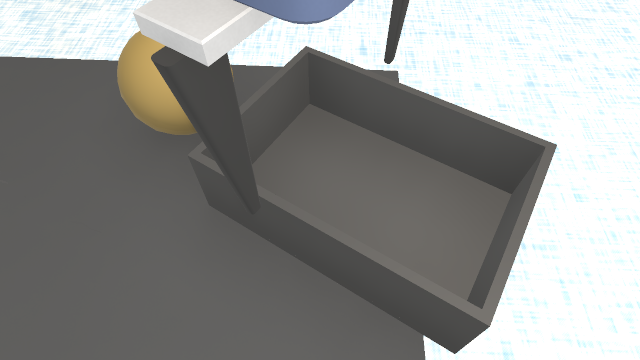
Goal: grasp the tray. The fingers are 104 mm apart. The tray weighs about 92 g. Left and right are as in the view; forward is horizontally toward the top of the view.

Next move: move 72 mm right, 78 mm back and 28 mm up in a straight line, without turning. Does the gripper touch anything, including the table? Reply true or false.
false
